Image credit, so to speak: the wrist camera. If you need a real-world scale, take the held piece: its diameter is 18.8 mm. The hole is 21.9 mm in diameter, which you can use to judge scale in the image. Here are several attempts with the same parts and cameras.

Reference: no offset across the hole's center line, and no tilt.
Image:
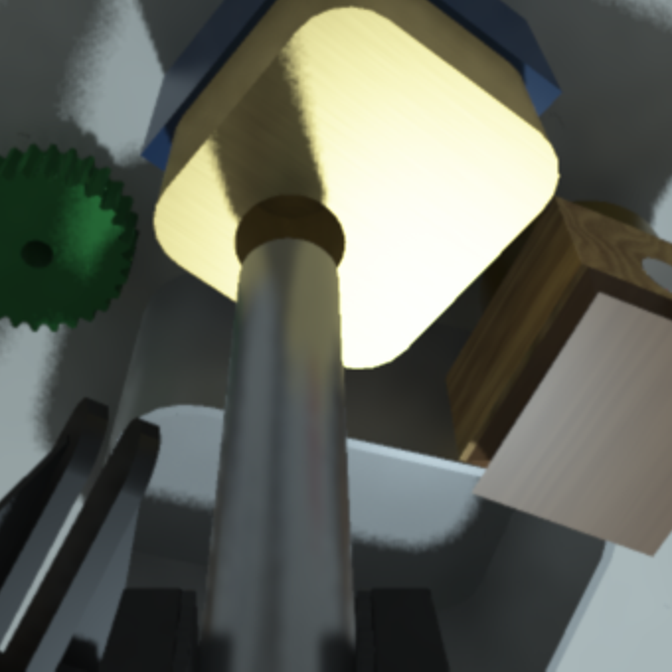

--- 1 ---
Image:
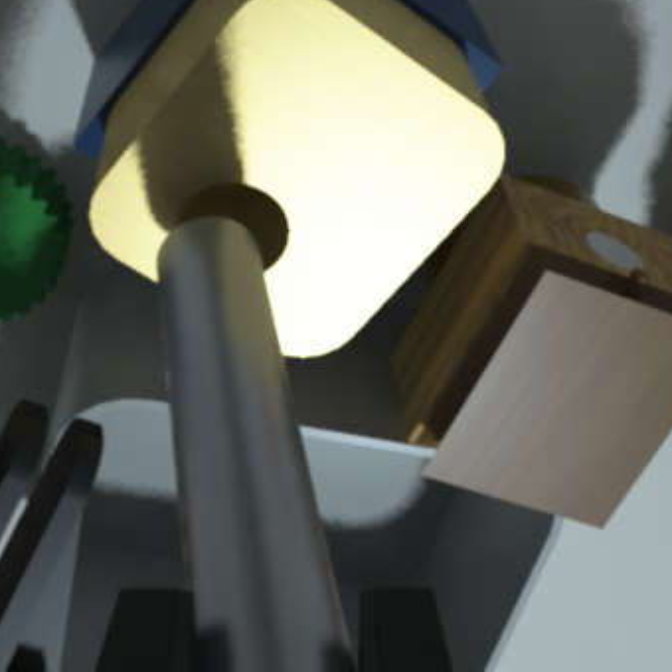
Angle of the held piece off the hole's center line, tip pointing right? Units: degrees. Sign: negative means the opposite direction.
-6
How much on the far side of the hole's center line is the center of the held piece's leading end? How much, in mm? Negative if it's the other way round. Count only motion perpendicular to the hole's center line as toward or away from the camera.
-0.2
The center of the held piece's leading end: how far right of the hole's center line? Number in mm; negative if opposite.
-4.4
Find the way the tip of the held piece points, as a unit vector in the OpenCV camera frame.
[-0.17, -0.45, 0.88]

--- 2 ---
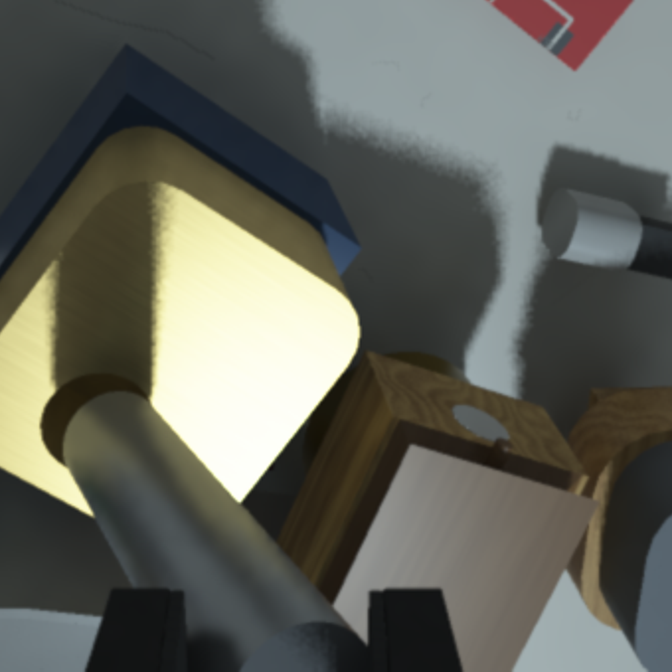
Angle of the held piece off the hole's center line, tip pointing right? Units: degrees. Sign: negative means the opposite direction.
-13
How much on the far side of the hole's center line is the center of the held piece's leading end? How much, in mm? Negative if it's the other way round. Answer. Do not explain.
-2.2
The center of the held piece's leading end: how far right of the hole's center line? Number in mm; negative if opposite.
3.0
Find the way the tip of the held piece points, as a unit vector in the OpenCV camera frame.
[-0.38, -0.03, 0.92]

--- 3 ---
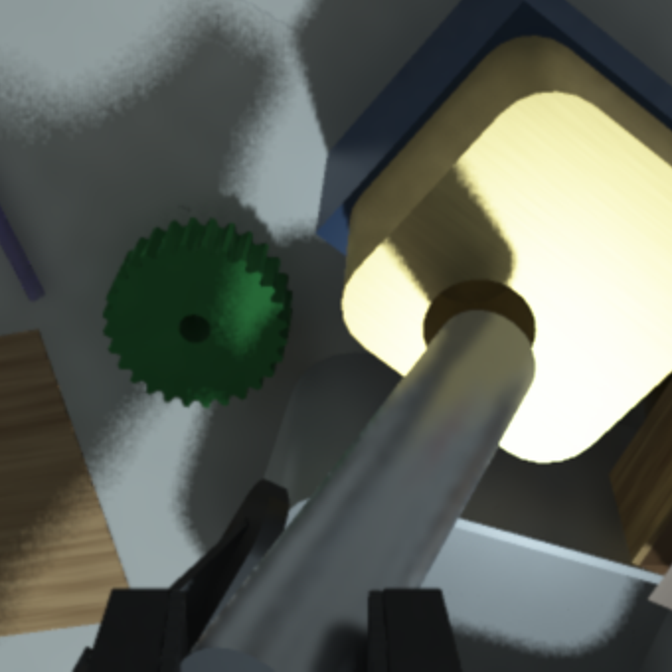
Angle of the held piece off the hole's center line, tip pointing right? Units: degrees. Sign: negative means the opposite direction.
20
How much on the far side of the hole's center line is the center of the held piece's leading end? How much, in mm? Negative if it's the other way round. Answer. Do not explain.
-1.7
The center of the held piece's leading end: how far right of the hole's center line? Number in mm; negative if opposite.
0.5
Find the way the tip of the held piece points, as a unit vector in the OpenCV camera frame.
[0.43, -0.23, 0.88]

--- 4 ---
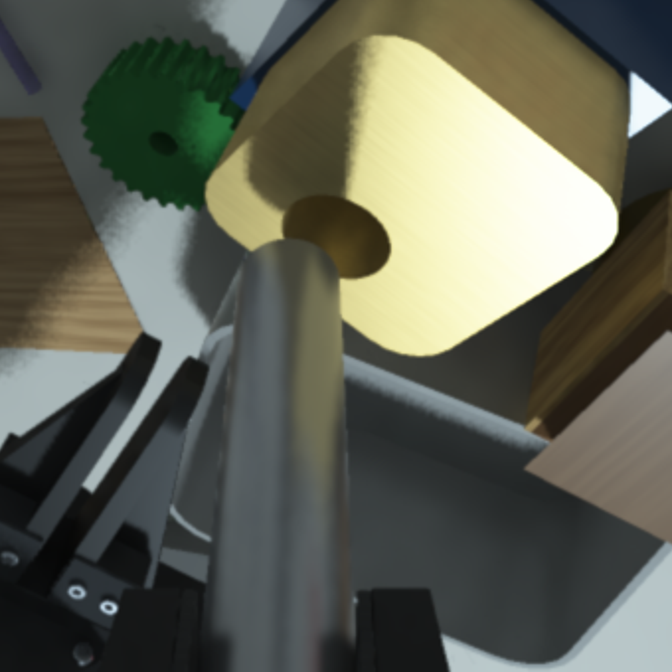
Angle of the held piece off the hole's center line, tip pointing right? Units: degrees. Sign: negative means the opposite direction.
-12
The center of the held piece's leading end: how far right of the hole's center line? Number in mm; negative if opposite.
-5.0
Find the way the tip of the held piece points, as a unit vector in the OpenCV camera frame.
[0.00, -0.39, 0.92]

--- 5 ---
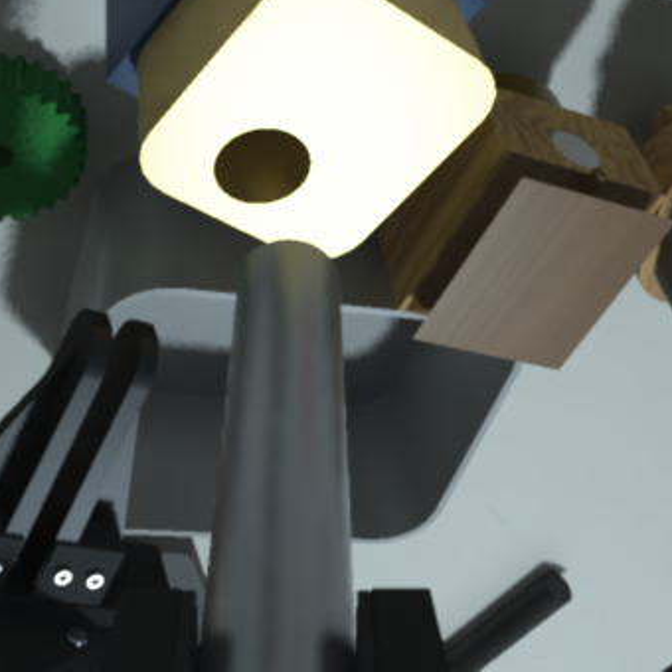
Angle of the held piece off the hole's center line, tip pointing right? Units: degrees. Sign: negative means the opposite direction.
7
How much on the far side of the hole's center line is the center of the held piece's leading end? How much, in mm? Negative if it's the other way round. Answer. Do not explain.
-8.9
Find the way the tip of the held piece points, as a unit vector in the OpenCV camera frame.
[0.00, -0.39, 0.92]

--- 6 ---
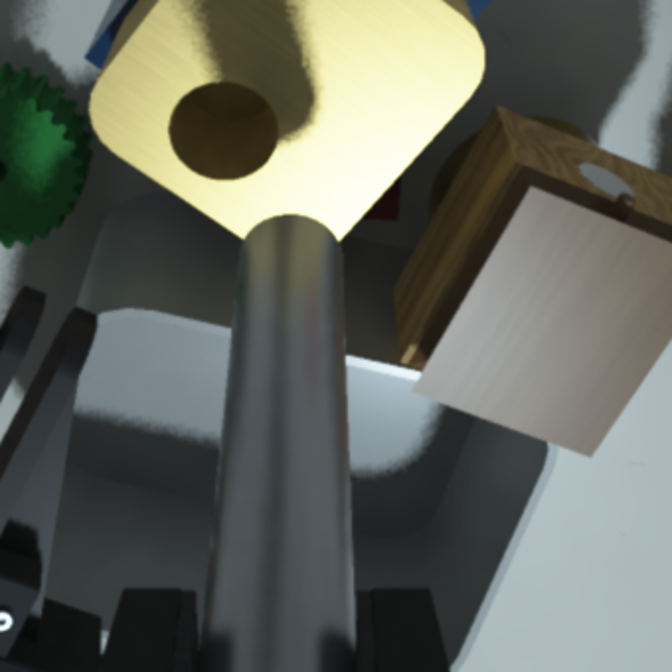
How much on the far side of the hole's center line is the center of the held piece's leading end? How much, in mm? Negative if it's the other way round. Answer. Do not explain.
11.2
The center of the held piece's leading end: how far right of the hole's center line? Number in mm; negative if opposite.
14.9
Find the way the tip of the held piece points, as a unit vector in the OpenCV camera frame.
[0.00, -0.45, 0.89]

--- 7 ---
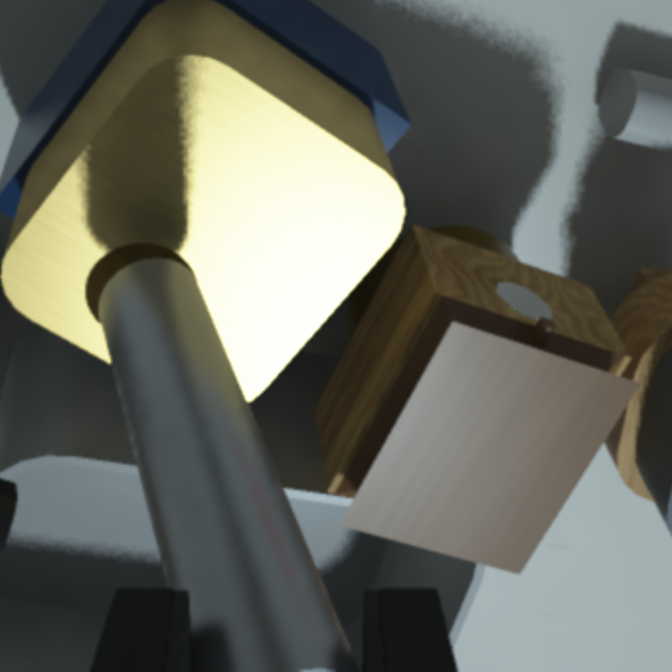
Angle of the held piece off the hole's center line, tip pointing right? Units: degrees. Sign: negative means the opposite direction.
-12
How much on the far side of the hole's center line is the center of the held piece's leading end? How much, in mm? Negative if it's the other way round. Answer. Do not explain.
-5.9
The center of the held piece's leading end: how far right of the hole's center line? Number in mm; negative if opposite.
1.7
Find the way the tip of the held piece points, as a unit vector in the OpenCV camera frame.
[-0.30, -0.35, 0.89]
